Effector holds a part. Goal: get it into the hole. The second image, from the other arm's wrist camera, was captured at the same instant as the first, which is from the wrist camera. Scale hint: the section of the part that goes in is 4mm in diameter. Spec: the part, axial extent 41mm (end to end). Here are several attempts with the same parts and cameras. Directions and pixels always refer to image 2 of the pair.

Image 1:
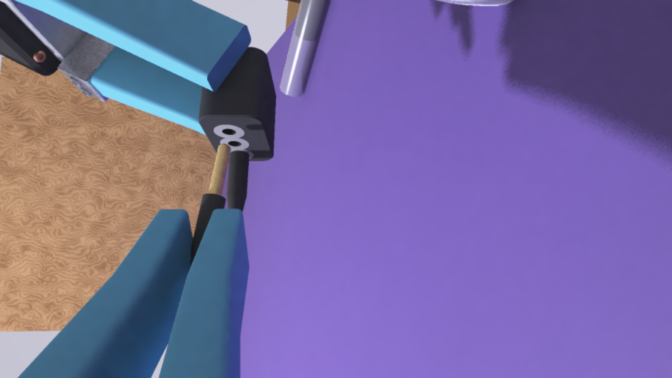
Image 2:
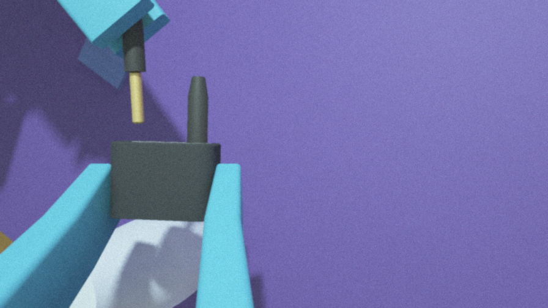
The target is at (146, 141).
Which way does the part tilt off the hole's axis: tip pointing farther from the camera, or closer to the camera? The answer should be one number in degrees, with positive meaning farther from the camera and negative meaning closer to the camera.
4.6
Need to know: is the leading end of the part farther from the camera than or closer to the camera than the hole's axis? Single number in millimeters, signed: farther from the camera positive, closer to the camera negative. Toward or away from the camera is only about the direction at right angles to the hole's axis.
1
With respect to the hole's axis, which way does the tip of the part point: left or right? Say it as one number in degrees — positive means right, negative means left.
4.2
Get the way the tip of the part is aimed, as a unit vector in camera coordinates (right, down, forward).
[0.02, 0.99, 0.14]

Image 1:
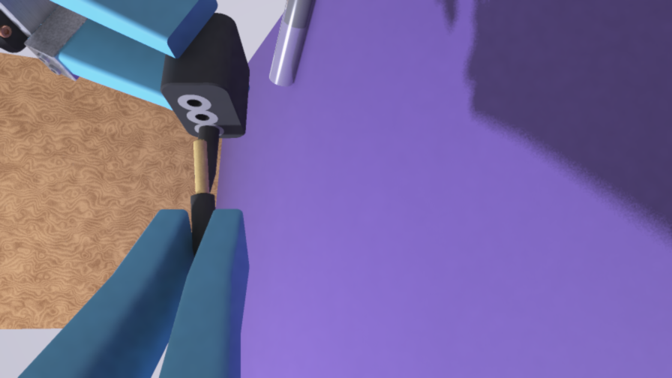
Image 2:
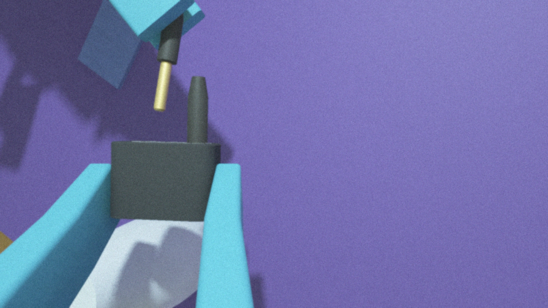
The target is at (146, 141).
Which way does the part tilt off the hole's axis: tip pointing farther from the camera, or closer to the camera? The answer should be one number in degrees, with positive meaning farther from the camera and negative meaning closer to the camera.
-4.1
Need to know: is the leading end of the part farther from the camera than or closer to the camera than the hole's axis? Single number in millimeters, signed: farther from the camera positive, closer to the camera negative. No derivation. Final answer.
0
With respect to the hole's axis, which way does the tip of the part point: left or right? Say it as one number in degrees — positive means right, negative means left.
-7.8
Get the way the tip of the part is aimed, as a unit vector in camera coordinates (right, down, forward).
[-0.13, 0.99, -0.07]

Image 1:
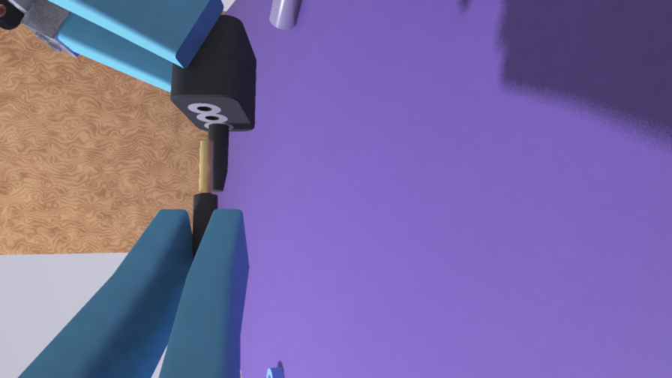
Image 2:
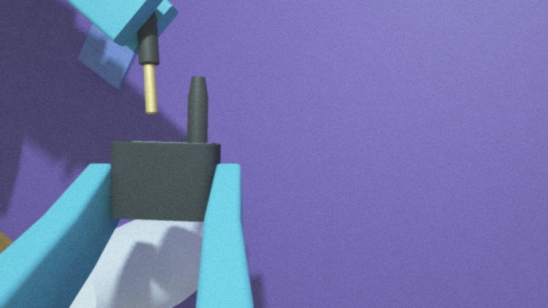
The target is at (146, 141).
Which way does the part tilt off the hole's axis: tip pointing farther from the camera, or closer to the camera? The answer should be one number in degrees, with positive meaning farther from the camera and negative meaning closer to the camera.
-4.6
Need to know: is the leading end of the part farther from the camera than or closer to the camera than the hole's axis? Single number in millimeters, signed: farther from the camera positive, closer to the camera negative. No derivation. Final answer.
0
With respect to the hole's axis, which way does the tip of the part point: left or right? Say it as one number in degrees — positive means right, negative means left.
3.9
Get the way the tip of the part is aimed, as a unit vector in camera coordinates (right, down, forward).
[0.06, 1.00, -0.02]

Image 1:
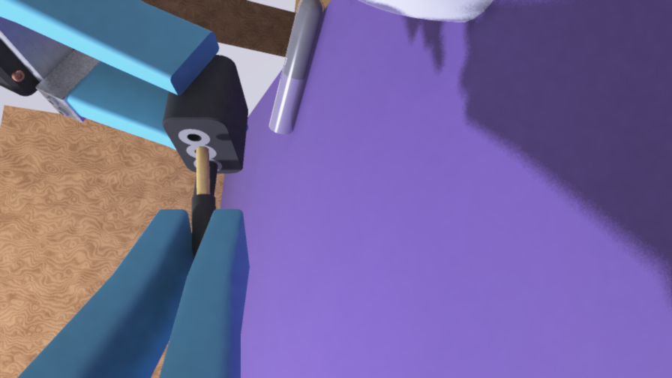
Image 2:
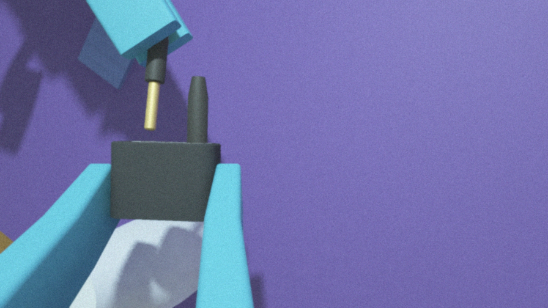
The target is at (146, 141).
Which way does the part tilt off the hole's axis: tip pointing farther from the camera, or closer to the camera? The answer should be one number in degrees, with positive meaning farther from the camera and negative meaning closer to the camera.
-6.6
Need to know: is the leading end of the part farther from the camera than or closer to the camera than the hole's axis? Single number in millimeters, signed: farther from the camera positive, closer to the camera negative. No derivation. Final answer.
3
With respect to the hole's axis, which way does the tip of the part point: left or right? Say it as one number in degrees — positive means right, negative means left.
-4.5
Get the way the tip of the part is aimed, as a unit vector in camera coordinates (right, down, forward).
[-0.07, 0.99, -0.10]

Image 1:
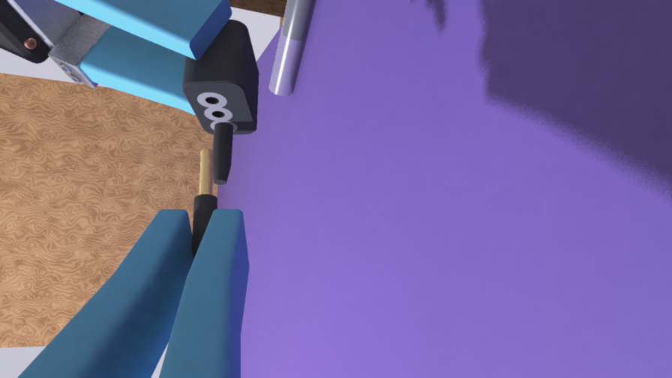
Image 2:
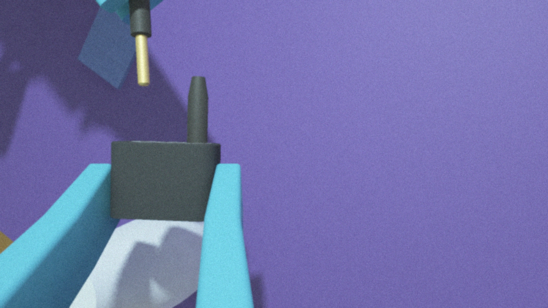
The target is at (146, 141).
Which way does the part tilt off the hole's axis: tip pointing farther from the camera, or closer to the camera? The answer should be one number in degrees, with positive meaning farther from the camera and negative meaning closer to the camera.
-6.3
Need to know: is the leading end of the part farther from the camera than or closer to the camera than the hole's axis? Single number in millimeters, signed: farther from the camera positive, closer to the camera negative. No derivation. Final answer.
0
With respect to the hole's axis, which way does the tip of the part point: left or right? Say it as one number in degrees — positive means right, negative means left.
3.8
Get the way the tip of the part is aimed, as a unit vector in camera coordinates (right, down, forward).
[0.07, 1.00, -0.04]

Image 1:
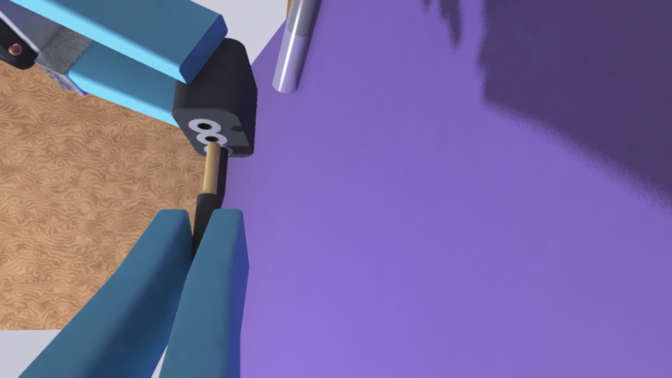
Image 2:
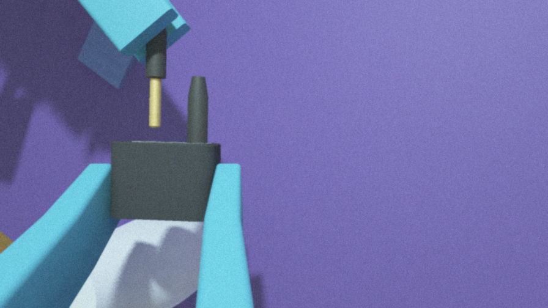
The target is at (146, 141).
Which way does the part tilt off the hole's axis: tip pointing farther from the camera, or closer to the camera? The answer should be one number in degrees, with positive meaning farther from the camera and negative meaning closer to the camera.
0.1
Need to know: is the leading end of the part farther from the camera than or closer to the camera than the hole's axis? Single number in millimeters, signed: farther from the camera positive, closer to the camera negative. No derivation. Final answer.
2
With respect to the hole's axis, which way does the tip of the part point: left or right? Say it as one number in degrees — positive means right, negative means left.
-0.1
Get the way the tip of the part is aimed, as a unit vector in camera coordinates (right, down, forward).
[-0.03, 1.00, 0.04]
